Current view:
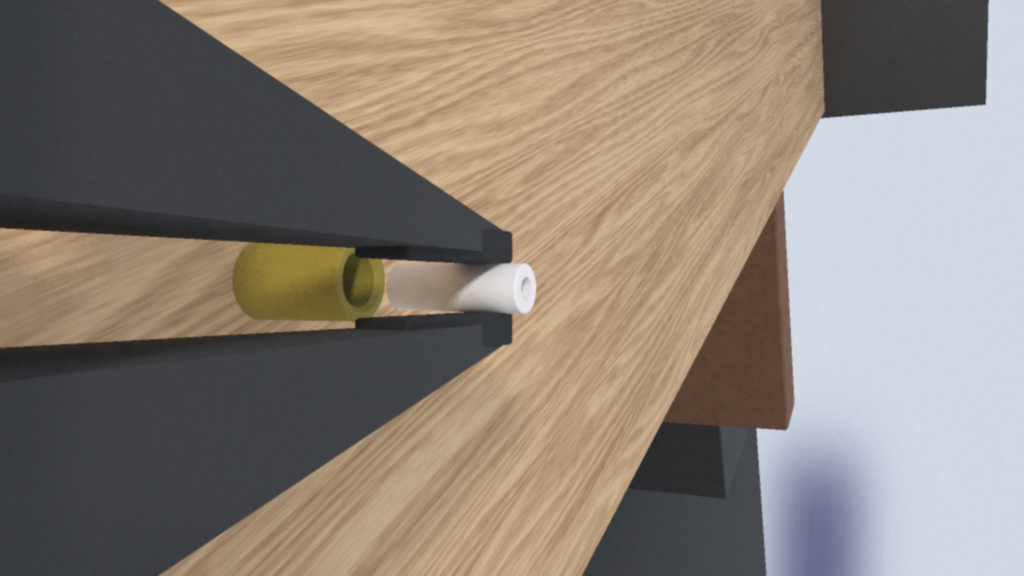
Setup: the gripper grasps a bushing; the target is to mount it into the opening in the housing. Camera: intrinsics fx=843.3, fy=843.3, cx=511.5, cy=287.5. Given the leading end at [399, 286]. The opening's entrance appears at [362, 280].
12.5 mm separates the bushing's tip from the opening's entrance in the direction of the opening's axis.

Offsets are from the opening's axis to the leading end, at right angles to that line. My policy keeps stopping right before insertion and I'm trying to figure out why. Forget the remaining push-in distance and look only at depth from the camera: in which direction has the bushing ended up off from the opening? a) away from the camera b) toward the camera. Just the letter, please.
b

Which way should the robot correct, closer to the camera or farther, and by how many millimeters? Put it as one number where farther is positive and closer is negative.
+4.7 mm

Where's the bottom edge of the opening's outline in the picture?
[362, 307]

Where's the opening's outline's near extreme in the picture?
[345, 280]

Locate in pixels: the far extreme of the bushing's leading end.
[412, 286]

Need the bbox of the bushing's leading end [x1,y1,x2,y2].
[386, 263, 412, 309]

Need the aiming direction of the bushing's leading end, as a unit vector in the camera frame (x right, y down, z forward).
[-0.90, -0.02, 0.44]

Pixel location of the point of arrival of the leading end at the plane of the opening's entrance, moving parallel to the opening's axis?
[349, 286]
